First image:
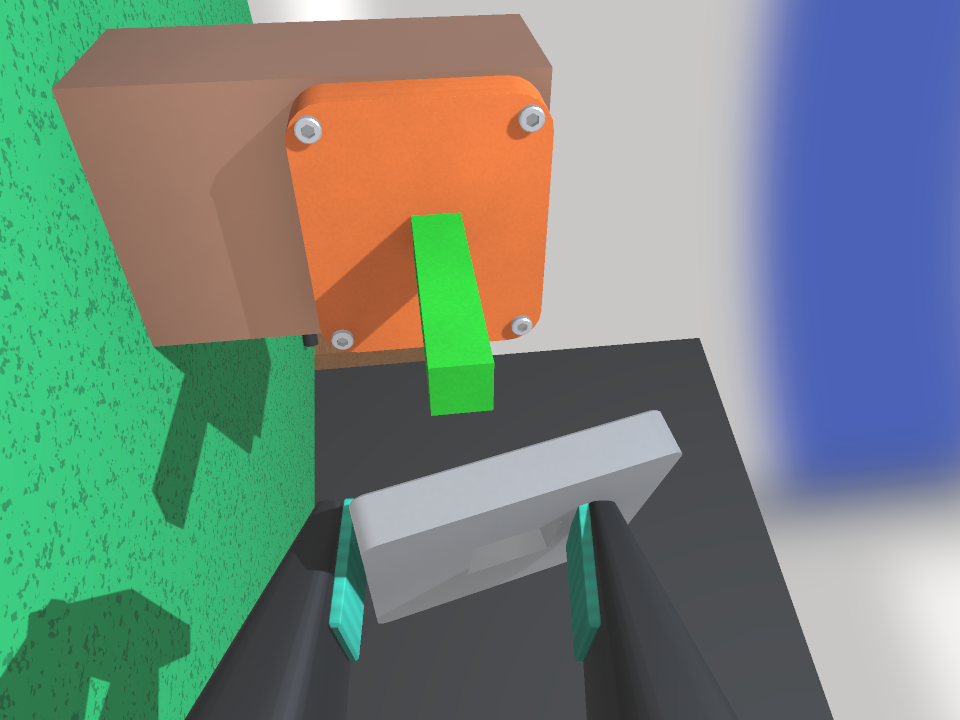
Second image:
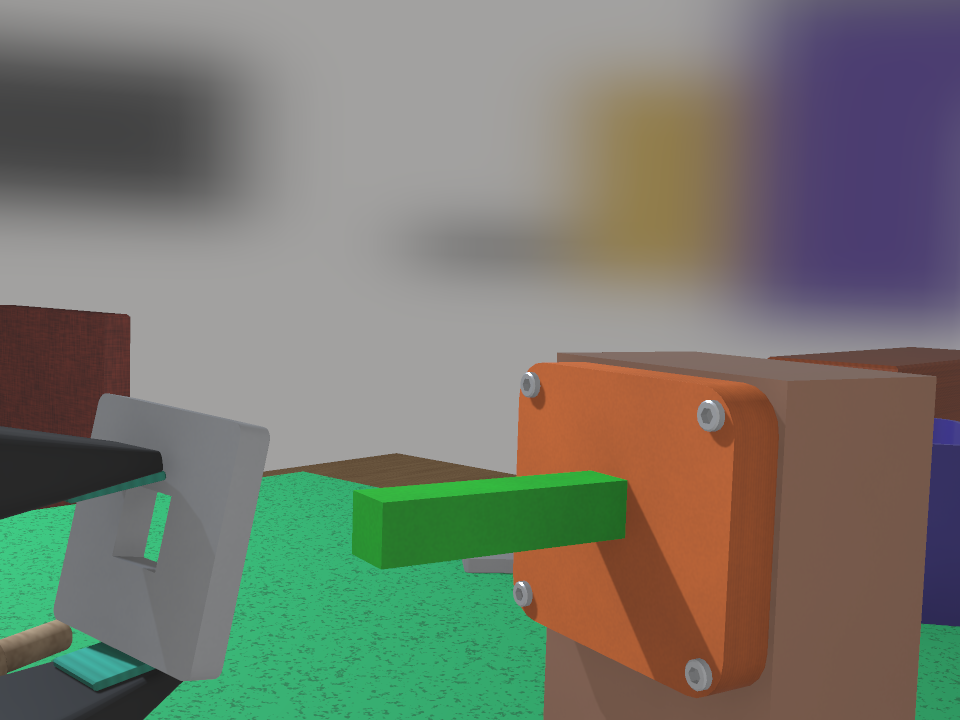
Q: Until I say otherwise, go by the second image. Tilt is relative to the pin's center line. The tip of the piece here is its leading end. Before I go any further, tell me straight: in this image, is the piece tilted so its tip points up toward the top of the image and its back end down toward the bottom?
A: No
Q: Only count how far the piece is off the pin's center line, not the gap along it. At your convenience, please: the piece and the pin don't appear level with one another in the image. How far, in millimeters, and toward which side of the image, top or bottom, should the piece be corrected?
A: Toward the bottom, 3.5 mm
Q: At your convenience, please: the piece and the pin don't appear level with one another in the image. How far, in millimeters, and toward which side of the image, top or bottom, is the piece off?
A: Toward the top, 3.5 mm
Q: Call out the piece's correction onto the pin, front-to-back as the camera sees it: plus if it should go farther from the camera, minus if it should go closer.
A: -6.9 mm
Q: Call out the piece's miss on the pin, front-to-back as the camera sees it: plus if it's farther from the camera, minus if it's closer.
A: +6.9 mm
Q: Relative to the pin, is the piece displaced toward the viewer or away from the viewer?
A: Away from the viewer
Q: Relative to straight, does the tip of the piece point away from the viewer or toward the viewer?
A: away
